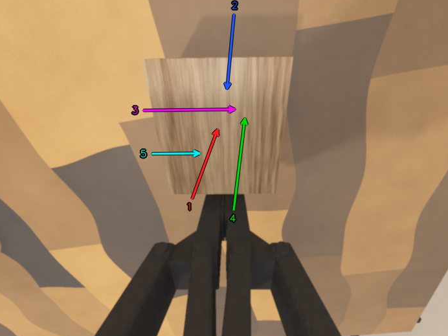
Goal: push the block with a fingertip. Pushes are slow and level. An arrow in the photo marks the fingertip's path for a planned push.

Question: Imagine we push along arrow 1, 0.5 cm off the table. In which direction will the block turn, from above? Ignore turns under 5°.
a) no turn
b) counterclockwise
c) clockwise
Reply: a
